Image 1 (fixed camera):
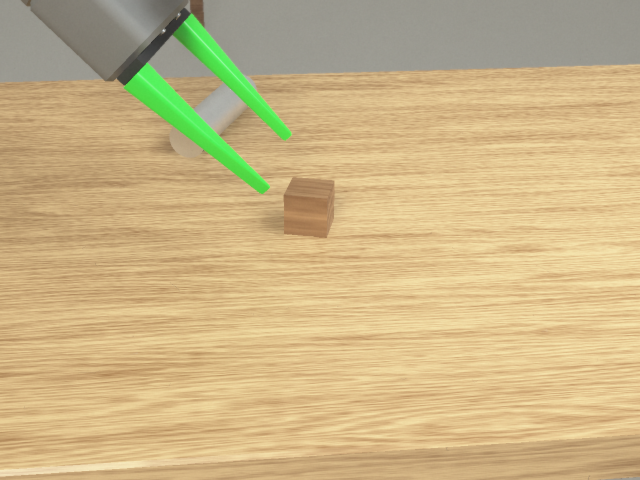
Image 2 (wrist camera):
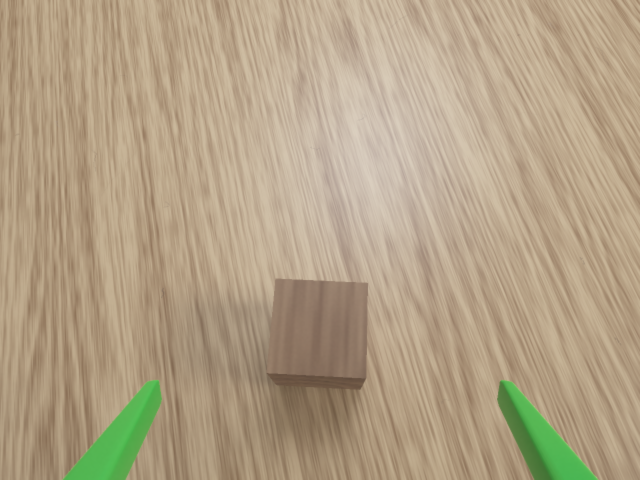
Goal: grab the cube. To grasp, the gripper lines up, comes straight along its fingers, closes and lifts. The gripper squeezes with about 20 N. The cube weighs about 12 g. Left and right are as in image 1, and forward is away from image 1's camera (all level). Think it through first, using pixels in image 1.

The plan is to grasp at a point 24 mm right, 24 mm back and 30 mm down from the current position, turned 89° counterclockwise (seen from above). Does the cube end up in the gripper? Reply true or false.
Open fingertips: (253, 219) and (381, 228)
Their height above the table: 14 mm
Way in: clear.
Between the pads: nothing. They close 9 mm short of it.
Answer: false
